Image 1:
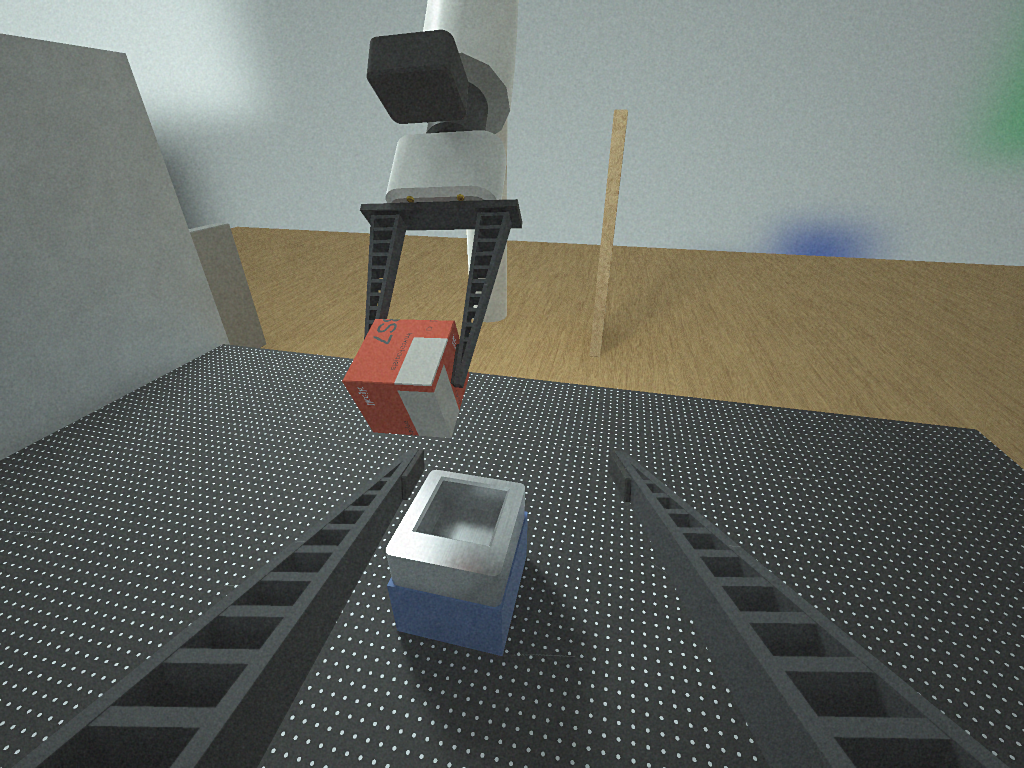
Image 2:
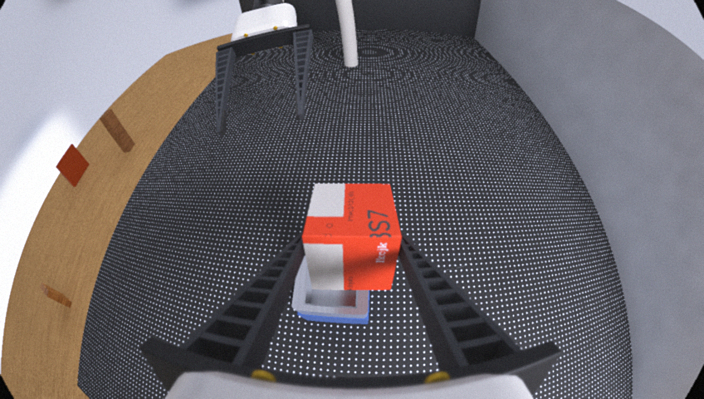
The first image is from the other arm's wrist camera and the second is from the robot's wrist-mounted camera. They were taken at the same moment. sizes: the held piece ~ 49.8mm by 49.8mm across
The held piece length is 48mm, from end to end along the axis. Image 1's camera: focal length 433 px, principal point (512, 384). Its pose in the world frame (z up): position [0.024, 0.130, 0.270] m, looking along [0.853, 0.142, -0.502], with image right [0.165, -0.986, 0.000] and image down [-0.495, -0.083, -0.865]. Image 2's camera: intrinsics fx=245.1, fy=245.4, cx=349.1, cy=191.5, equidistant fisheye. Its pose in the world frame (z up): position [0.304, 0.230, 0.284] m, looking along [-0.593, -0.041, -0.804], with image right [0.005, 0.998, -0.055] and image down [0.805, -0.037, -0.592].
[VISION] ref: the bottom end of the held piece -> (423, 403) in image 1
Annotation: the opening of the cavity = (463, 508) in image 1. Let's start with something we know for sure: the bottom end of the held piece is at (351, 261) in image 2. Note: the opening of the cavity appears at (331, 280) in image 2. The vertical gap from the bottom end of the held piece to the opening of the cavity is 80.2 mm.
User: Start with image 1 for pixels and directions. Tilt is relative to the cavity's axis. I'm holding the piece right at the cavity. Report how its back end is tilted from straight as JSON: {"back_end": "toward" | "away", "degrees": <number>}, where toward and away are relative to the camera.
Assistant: {"back_end": "toward", "degrees": 18}
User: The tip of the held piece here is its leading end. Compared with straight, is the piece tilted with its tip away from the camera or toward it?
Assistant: It's tilted with its tip away from the camera.
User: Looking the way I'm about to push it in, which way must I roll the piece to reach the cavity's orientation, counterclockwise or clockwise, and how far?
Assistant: Clockwise, 3°.
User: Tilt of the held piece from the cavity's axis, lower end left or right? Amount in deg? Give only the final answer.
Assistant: 10° right
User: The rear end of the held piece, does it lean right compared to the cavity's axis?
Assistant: no
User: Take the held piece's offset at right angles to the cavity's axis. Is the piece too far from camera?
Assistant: Yes
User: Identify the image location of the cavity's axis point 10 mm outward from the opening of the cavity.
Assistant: (463, 497)
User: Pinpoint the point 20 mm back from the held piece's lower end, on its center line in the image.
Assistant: (415, 382)
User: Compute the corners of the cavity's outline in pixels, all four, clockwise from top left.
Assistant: (442, 478), (507, 489), (488, 543), (415, 529)
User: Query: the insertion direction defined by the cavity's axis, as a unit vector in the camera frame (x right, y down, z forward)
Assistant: [0.00, 0.87, 0.50]
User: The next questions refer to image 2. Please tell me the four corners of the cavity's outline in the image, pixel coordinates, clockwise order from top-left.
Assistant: (310, 256), (357, 258), (355, 306), (304, 302)
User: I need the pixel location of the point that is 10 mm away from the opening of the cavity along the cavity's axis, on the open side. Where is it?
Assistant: (330, 278)
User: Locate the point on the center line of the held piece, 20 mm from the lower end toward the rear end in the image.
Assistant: (351, 241)
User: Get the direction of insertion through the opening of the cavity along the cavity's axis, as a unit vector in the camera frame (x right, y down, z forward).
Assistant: [0.06, 0.59, 0.80]
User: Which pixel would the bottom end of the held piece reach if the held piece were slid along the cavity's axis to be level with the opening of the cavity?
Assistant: (355, 288)
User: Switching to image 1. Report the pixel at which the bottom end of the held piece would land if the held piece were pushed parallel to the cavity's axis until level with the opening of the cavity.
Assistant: (434, 495)
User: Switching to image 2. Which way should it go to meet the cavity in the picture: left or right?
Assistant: Left
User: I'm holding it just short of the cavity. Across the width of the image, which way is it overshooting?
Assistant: To the right.
